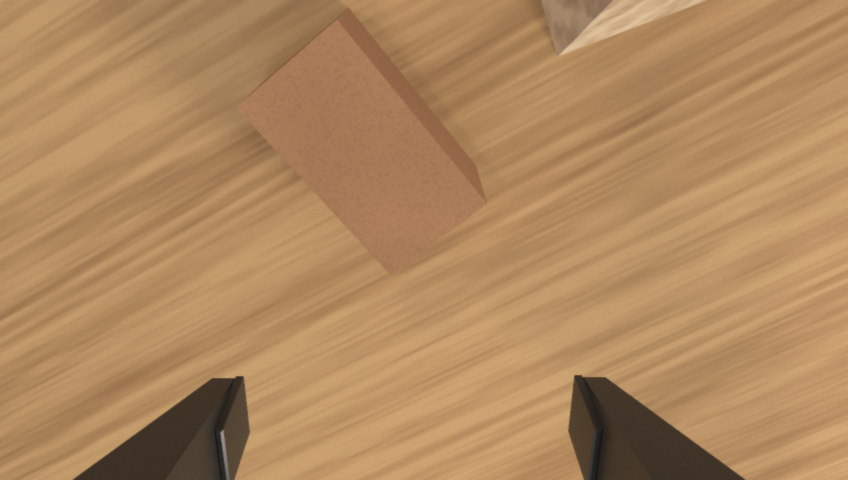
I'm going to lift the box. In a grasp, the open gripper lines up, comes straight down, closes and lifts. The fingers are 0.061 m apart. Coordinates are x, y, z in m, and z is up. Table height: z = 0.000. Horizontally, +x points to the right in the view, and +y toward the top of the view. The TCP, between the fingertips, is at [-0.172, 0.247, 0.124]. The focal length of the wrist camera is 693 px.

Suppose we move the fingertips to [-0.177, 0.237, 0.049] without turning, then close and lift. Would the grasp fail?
Yes.

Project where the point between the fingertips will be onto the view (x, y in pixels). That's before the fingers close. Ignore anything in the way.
[394, 276]

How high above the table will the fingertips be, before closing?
0.049 m

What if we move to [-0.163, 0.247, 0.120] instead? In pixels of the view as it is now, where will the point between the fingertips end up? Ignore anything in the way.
[460, 393]

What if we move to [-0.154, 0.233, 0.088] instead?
[483, 360]

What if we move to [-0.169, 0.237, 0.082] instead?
[423, 336]

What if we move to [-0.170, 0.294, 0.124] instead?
[421, 165]

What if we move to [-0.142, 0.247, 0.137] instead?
[587, 446]
